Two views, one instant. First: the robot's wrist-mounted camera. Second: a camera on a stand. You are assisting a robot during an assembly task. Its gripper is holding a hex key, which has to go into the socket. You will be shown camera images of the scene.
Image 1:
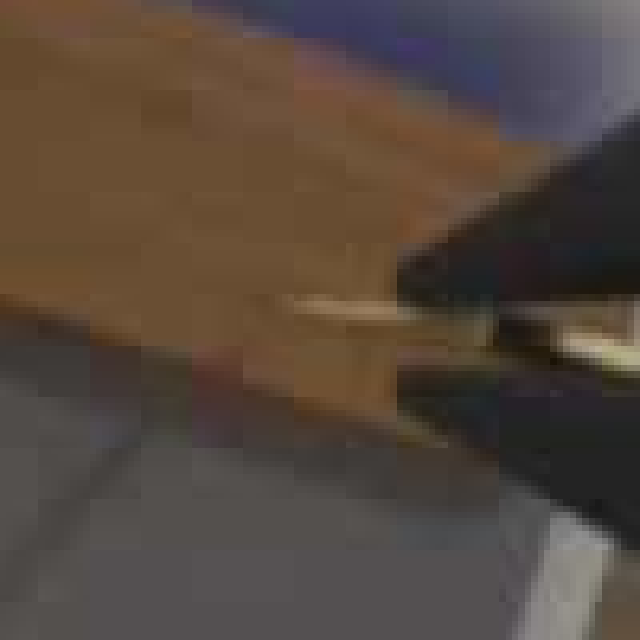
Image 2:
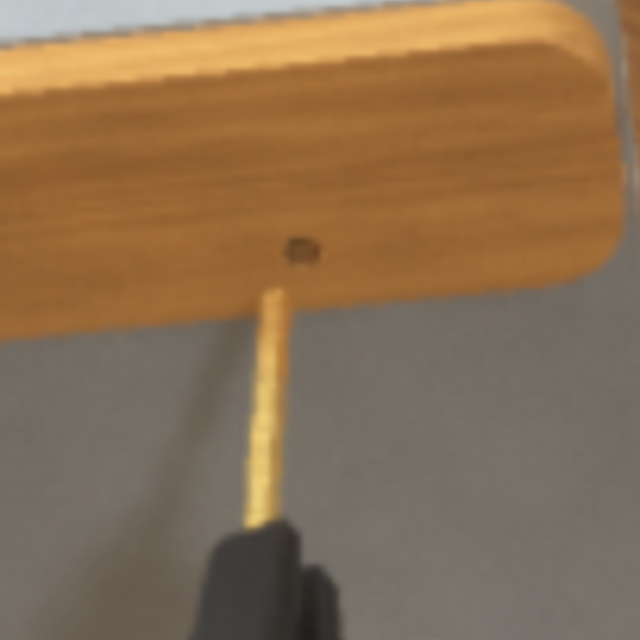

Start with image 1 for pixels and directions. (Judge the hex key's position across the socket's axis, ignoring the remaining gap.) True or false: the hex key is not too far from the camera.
True
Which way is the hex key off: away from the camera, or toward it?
toward
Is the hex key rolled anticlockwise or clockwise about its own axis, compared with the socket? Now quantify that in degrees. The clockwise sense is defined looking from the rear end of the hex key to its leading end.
Can't tell exactly from this view: probably between 6° clockwise and 39° anticlockwise. I'd look again from closer, or from another side.
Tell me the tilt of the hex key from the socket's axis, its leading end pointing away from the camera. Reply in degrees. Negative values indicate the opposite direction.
3
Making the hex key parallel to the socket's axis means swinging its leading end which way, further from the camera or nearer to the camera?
Nearer
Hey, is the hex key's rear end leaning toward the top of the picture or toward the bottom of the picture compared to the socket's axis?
Down
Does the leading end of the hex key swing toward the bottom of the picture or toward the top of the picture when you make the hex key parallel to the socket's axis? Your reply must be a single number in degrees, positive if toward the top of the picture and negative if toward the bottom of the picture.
-2
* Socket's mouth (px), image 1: (302,314)
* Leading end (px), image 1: (292,314)
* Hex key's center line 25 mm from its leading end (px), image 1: (380,322)
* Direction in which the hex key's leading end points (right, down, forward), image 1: [-0.22, -0.03, 0.98]
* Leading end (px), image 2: (276,299)
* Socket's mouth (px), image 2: (301,253)
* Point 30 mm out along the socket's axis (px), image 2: (294,456)
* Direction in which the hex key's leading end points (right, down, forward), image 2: [0.00, -0.72, 0.69]
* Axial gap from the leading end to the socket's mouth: 5.5 mm
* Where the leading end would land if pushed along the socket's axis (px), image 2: (277,263)
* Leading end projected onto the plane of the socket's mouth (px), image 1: (273,315)
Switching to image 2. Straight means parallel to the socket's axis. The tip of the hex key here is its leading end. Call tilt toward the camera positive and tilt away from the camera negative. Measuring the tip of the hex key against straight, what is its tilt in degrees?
+3°
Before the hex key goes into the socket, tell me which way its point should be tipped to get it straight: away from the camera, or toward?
Away
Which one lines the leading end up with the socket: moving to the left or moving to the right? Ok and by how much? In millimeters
2.4 mm right
